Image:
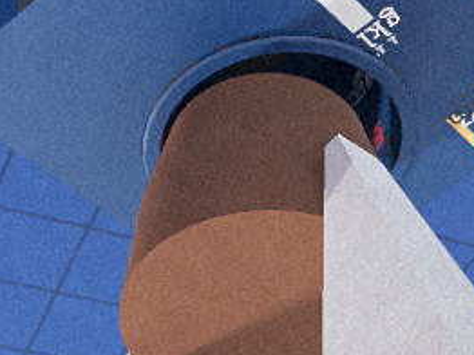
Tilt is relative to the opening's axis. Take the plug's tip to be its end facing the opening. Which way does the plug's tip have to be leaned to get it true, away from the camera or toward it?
Toward
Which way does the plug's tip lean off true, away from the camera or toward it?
Away
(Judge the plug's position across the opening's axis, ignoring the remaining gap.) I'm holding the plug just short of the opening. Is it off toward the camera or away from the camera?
It's off toward the camera.
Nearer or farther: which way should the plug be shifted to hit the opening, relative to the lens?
Farther
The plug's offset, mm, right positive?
-1.9 mm
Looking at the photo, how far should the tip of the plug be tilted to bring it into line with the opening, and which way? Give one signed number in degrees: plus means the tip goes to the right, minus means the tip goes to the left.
-5°
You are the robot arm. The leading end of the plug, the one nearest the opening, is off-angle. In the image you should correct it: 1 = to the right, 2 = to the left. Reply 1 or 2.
2
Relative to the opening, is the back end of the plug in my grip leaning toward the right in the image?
No
